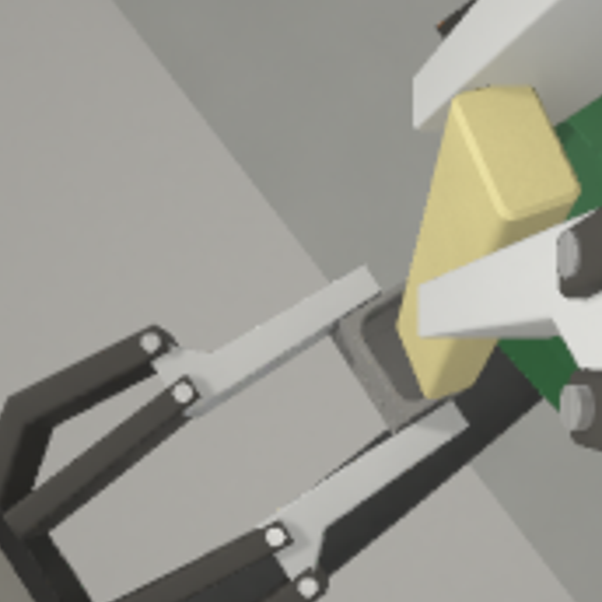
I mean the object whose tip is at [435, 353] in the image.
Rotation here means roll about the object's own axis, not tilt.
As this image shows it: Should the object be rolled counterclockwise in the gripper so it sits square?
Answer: No
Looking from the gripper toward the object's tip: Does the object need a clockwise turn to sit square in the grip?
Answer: Yes
